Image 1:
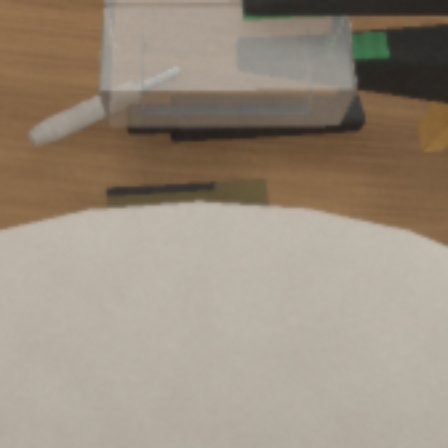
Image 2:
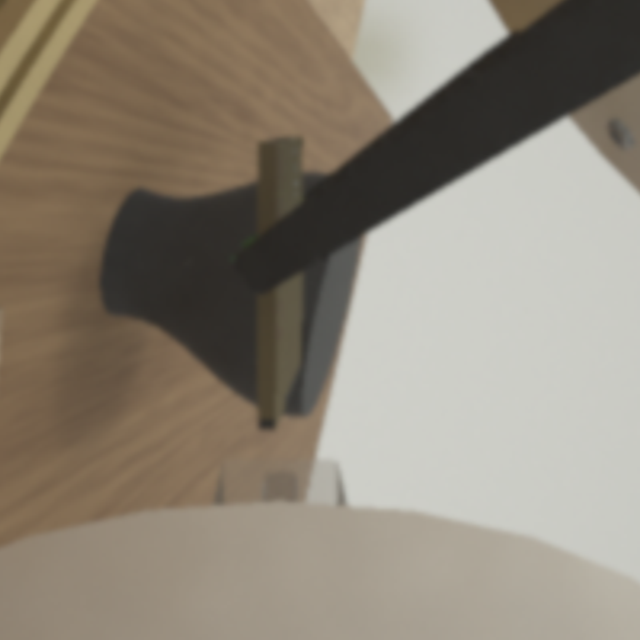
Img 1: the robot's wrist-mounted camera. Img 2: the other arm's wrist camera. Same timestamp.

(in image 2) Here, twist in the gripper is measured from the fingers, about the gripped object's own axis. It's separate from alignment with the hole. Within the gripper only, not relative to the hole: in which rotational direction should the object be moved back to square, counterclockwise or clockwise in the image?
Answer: Counterclockwise
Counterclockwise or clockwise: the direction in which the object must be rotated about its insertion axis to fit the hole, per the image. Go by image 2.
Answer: counterclockwise
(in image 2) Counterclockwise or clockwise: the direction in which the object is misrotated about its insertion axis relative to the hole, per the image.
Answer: clockwise
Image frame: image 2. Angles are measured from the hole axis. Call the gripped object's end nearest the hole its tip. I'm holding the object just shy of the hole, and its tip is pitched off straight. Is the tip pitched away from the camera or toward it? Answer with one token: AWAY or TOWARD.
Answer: AWAY
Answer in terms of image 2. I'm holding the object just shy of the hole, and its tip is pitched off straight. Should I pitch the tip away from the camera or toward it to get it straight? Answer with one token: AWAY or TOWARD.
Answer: TOWARD
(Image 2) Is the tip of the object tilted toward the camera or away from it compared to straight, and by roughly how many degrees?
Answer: Away from the camera, 6°
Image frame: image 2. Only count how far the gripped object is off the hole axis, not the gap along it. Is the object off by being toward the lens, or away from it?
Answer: Away from the lens, 6.3 mm.
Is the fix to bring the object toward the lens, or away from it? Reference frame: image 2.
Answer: Toward the lens, 6.3 mm.
